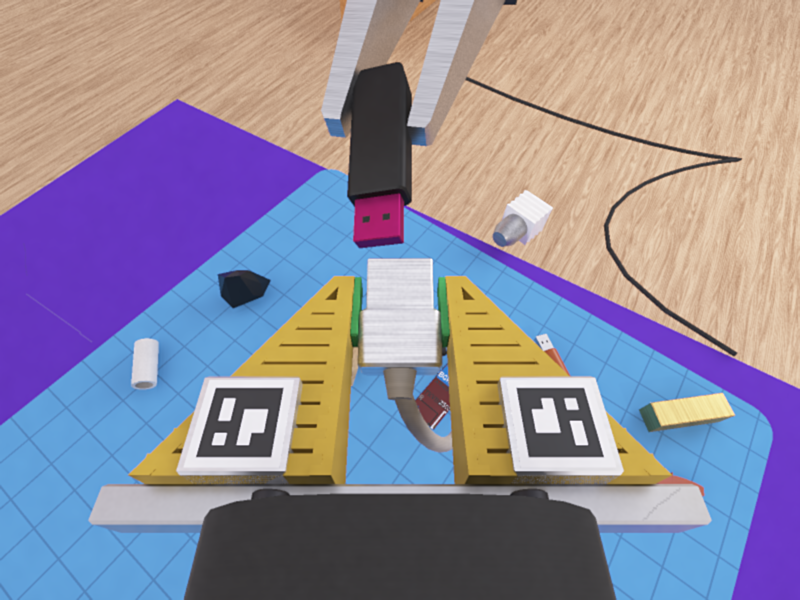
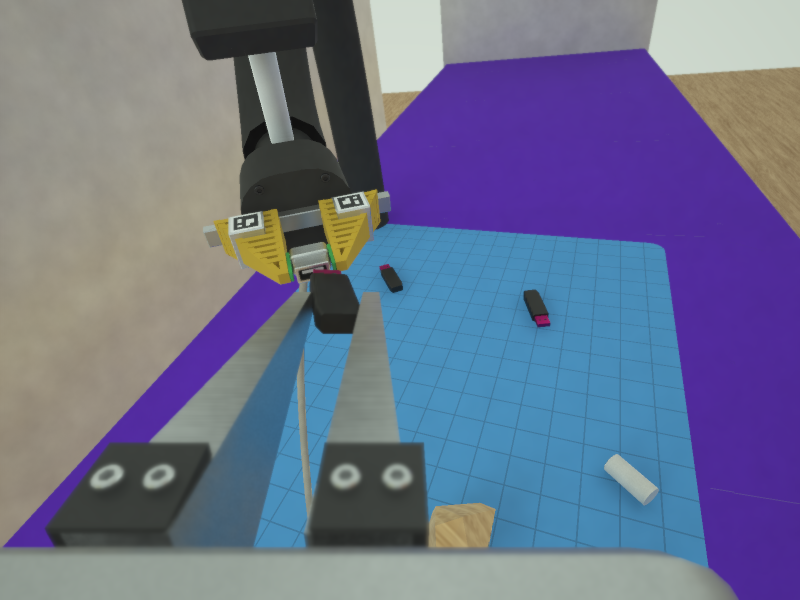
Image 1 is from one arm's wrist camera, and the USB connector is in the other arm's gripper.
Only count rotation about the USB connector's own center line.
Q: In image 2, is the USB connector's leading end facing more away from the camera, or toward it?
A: Away
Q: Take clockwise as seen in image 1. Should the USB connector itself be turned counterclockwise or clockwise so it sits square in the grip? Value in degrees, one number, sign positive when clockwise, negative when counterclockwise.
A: 7
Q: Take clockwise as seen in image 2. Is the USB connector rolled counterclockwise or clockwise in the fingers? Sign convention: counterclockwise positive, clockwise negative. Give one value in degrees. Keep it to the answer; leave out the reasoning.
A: -7
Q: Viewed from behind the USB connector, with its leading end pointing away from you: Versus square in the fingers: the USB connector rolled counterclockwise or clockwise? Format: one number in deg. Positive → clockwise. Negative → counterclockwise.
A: 7
